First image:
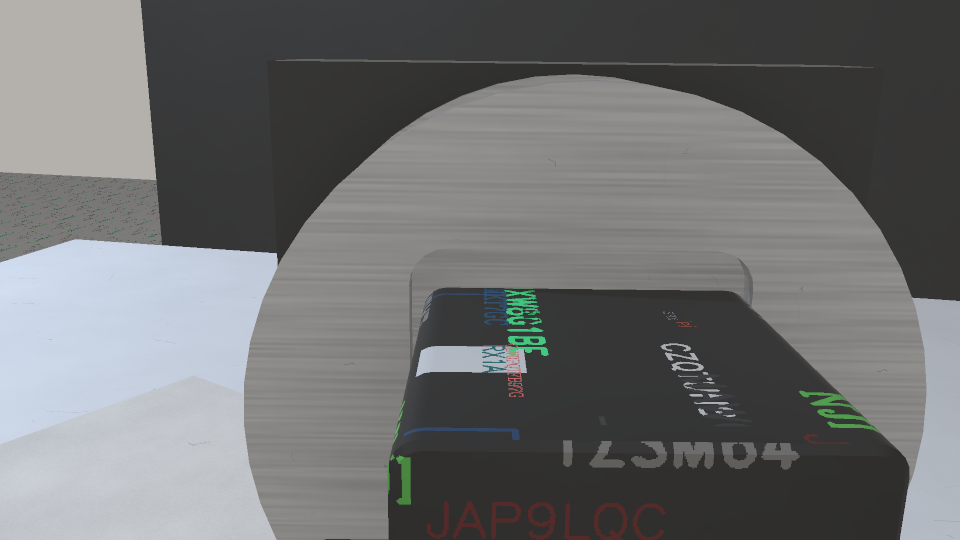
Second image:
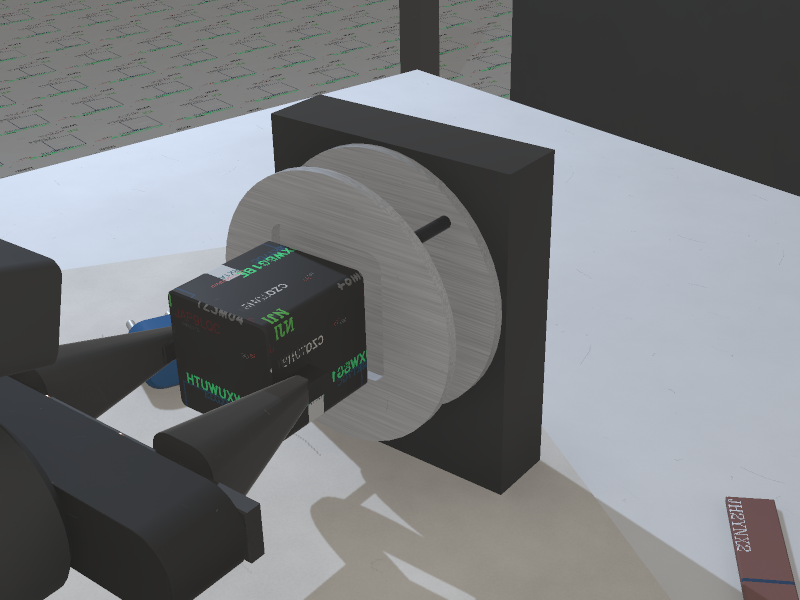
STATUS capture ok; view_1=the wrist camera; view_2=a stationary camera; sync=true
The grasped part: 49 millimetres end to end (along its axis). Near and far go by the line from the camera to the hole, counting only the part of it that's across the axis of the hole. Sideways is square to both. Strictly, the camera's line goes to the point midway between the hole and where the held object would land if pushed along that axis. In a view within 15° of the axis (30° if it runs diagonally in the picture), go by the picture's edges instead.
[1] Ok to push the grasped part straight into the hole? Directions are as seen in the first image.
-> Yes. It's lined up and straight, so push it straight in.
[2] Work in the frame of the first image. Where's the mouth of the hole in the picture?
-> [575, 410]
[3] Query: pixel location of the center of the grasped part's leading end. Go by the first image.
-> [578, 435]
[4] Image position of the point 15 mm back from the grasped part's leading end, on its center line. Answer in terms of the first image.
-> [591, 486]
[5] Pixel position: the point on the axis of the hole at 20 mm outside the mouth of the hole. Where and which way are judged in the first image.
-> [591, 473]
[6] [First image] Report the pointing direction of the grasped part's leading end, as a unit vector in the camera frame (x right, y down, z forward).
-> [0.00, -0.26, 0.97]
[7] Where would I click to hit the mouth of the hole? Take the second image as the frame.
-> [326, 302]
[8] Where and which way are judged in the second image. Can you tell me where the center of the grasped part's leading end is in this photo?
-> [317, 311]
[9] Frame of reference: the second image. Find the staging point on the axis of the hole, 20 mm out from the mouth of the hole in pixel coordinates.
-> [289, 324]
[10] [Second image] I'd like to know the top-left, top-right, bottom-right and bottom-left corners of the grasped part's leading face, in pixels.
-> [267, 240], [363, 272], [367, 383], [276, 346]
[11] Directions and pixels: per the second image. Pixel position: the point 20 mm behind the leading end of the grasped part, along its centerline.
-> [279, 334]
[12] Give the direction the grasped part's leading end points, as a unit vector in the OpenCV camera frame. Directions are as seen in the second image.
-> [0.61, -0.39, 0.69]
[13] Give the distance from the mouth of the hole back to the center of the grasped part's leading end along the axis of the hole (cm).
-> 0.54
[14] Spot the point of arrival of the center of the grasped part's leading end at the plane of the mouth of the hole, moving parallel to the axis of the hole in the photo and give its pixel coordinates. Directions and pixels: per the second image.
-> [327, 306]
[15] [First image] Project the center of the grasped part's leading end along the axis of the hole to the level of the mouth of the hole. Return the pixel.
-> [575, 419]
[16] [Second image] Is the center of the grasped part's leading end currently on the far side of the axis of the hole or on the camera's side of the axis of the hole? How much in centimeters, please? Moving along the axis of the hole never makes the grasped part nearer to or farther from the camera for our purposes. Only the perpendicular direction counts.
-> 0.10 cm to the far side
